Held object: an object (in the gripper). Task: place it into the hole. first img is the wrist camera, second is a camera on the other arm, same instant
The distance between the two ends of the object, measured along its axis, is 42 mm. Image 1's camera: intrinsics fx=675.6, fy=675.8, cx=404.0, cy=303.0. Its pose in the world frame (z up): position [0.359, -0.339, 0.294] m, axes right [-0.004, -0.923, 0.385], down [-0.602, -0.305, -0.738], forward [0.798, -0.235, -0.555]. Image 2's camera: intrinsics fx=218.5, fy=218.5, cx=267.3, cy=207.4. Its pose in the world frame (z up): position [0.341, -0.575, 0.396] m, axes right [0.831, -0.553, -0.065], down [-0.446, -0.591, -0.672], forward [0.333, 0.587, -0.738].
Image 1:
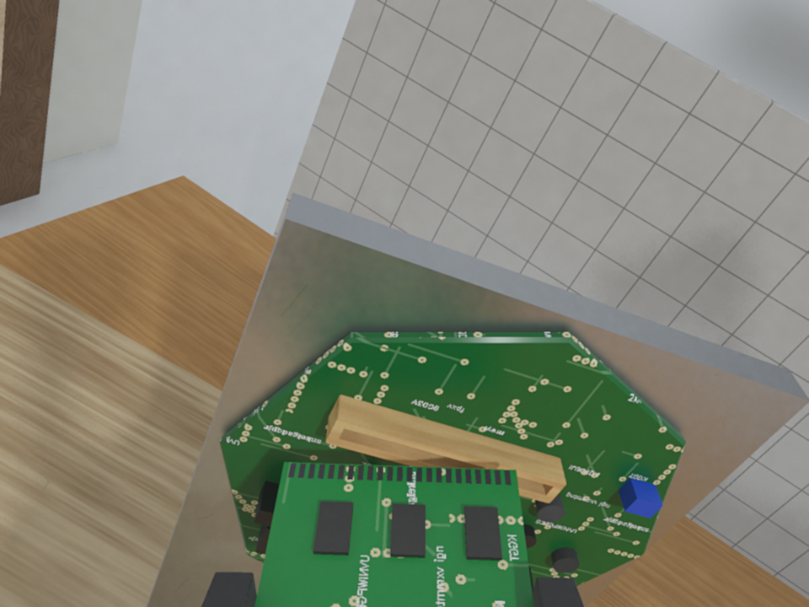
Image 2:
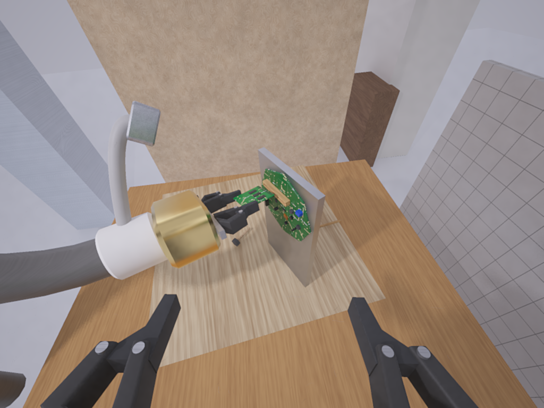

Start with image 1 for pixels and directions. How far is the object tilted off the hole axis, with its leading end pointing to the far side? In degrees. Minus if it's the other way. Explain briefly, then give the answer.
If it were straight, the object would be seen about 51° from end-on
It's seen about 52° from end-on
Its rear end leans 52 - 51 = 1° to the far side, so its leading end points to the near side
Final answer: -1
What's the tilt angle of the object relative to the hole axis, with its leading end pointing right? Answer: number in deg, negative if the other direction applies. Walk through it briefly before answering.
Leading end at [400, 467]
20 mm back along its center line: [396, 555]
If it were straight, that would be at [400, 554]
The difference has a component of 3.4 px left
At about 5.43 px/mm, that's 3.4 / 5.43 = 0.6 mm
Its rear end leans asin(0.6 / 20) = 2° that way, so its leading end points right
Final answer: 2
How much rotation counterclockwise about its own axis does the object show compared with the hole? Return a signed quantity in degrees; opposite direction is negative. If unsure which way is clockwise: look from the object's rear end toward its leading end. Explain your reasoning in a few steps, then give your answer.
Across its leading end, its midline runs from [286, 463] to [513, 471]
Matched to the hole, that would run from [291, 436] to [501, 496]
So it's rolled about 22° counterclockwise
Final answer: 22
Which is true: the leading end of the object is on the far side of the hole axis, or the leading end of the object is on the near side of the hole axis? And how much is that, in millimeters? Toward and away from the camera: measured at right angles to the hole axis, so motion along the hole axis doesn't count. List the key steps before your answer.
Image 1: leading end at [400, 467], hole at [449, 463]
Image 2: leading end at [266, 190], hole at [273, 193]
Let g be the gap along the axis, d the offset away from image 1's camera, and s the offset to the right in image 1
s ≈ -10.5 mm
In image 1 it looks 0.2 mm out along the axis: 0.77 g + 0.64 d + 0.03 s = 0.2
In image 2 it looks -8.8 mm across the axis (down is positive): 0.92 d + 0.4 s = -8.8
Solving: g = 4.8 mm, d = -5.0 mm
Final answer: 5.0 mm to the near side
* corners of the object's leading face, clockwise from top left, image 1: [286, 461], [514, 469], [513, 473], [287, 466]
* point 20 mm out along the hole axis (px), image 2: [261, 199]
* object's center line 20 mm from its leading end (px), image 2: [253, 196]
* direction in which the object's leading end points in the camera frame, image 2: [0.84, -0.46, 0.30]
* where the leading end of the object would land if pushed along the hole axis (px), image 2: [268, 188]
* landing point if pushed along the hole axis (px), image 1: [400, 449]
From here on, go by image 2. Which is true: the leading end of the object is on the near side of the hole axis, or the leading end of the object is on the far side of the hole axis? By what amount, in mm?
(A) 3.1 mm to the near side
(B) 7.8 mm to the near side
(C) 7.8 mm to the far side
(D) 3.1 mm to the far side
C
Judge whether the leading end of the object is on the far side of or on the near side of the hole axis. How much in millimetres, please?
7.8 mm to the far side
